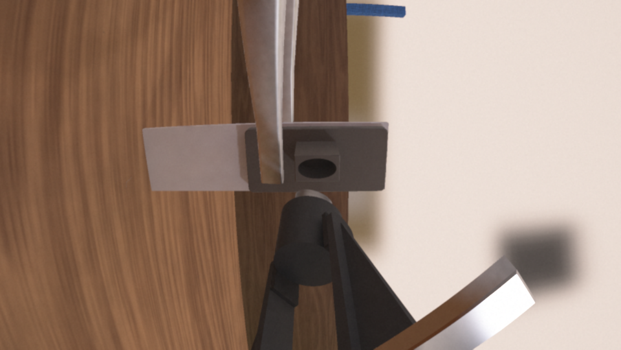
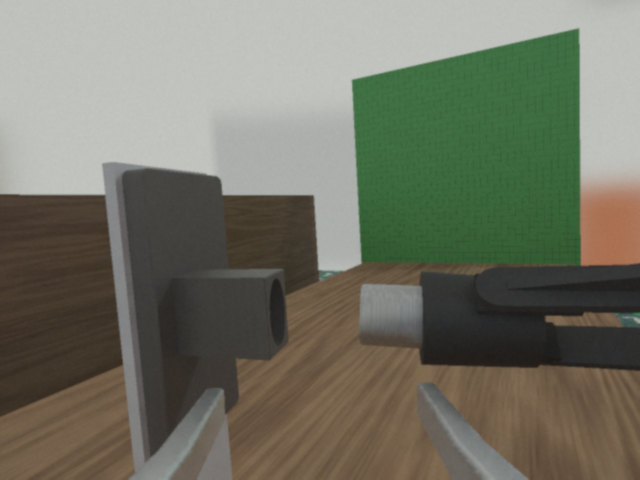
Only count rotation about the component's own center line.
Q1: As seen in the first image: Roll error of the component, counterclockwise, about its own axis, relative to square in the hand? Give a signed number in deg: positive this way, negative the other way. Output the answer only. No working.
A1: 25.9

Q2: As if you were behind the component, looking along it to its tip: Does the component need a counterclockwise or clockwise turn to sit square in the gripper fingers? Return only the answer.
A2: Clockwise

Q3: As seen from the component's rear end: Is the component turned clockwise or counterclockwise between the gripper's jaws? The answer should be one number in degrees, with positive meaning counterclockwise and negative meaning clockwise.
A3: 25.9

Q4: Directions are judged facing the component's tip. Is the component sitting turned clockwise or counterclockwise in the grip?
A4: Clockwise
